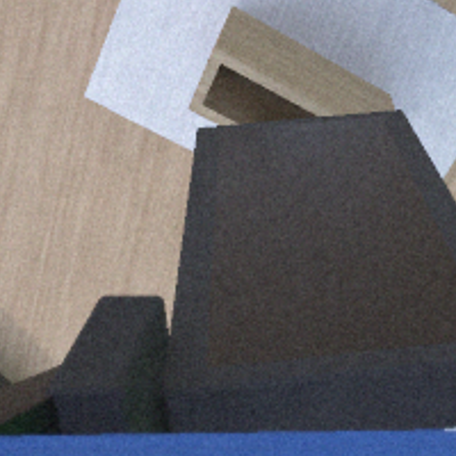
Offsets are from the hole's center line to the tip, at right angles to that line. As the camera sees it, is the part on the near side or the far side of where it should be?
the near side

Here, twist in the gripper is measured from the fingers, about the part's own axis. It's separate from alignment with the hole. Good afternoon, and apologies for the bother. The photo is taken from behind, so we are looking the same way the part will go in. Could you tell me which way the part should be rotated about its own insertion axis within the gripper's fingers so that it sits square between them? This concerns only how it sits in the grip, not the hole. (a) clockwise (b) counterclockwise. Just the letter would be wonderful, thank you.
a

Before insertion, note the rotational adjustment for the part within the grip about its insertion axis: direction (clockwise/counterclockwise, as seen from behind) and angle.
Clockwise, 2.5°

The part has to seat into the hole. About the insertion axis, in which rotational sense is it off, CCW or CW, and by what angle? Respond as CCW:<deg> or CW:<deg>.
CCW:32.4

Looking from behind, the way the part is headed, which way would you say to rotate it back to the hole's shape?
Clockwise.

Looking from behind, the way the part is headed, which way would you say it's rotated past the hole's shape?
Counterclockwise.

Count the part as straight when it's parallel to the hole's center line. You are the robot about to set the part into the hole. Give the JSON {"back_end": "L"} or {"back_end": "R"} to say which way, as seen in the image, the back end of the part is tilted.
{"back_end": "R"}
